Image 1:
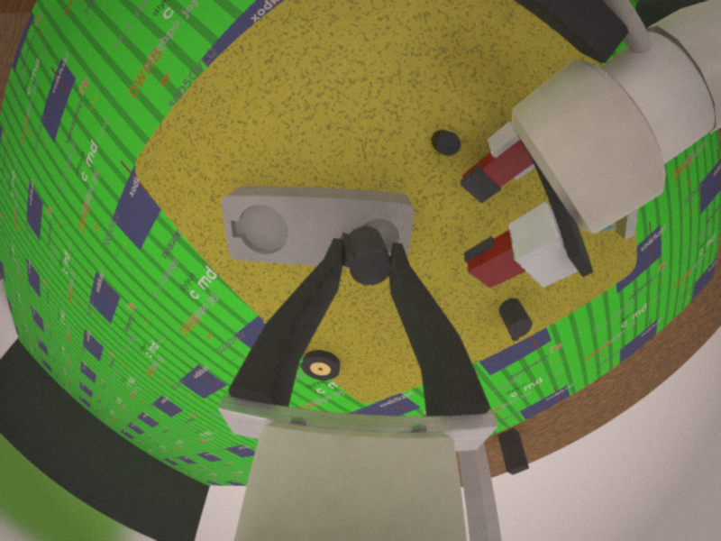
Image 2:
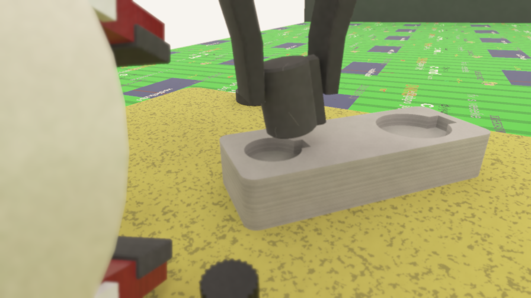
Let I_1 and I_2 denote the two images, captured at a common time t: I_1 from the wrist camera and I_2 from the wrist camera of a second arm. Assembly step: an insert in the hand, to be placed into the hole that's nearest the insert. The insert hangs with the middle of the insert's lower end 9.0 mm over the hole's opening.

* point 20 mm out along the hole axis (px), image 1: (379, 250)

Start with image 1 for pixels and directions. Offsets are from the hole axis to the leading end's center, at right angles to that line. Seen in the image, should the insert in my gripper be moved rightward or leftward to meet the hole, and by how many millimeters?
Rightward, 10 mm

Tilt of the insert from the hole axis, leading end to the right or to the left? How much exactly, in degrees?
9 degrees left

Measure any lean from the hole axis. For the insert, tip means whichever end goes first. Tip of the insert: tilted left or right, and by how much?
Left by 9°
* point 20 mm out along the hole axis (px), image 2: (272, 109)
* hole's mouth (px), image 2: (273, 148)

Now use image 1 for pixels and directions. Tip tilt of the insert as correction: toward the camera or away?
As correction, the tip should be tilted 2° away from the camera.

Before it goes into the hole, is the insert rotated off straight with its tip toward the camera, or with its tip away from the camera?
It's rotated with its tip toward the camera.
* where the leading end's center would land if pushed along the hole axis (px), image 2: (291, 145)

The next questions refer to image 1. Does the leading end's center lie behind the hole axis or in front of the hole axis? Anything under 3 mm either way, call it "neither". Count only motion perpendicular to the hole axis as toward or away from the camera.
neither
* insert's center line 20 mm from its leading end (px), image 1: (368, 257)
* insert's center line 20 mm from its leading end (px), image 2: (285, 89)

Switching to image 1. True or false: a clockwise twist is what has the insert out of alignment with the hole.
True

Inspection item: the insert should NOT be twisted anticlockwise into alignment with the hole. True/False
False
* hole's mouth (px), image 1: (378, 237)
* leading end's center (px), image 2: (291, 128)
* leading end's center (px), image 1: (364, 242)
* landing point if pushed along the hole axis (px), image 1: (364, 236)
